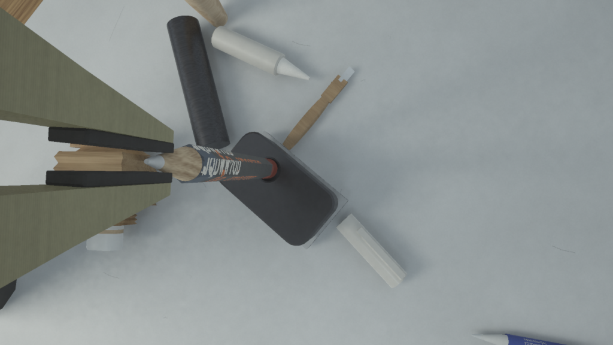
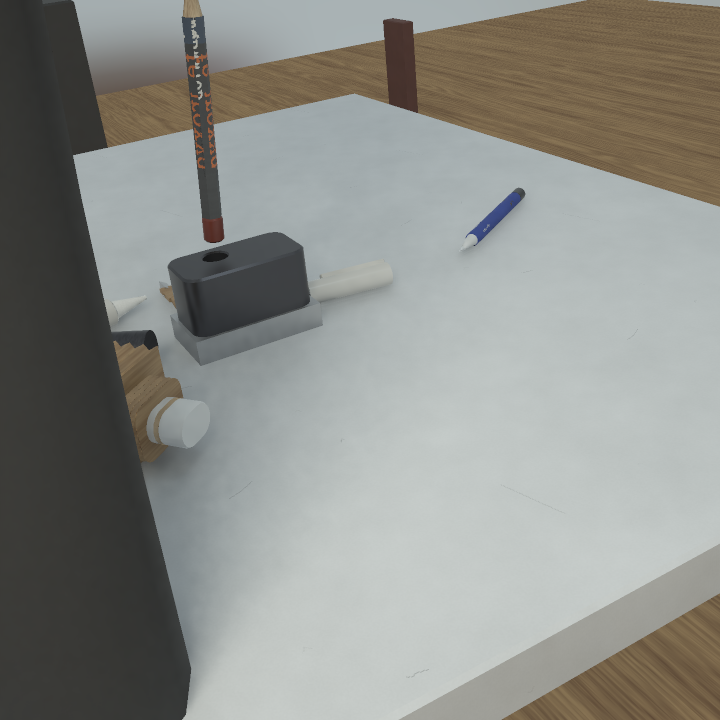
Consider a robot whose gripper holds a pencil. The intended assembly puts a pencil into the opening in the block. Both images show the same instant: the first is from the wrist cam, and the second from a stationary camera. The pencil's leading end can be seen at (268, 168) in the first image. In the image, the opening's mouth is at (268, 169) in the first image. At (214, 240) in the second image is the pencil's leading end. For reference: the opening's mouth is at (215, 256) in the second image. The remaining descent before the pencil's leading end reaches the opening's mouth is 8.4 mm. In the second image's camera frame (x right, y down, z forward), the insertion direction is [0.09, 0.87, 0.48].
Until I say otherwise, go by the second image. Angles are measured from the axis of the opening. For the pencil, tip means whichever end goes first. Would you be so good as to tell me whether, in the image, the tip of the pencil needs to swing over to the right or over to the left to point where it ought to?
It needs to swing 5° over to the right.
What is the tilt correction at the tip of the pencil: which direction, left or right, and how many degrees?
Right, 5°
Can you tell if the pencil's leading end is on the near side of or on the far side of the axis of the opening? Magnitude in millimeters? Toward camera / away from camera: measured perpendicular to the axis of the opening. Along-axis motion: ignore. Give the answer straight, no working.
Far side, 2 mm
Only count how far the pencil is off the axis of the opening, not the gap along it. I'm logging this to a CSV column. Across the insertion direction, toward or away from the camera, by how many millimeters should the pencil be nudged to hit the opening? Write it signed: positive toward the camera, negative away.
2
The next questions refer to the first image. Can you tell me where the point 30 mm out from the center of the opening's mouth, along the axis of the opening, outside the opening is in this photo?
(253, 165)
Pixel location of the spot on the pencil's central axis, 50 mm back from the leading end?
(244, 167)
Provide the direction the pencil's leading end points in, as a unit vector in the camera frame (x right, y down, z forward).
[0.10, 0.00, 0.99]
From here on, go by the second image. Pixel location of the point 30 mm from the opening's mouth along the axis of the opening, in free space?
(205, 202)
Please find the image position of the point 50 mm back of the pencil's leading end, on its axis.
(205, 146)
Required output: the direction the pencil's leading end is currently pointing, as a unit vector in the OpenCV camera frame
[0.01, 0.88, 0.47]
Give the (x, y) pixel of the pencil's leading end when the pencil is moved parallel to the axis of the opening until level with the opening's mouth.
(217, 254)
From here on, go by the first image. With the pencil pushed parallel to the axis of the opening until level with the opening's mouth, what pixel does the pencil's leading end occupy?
(271, 169)
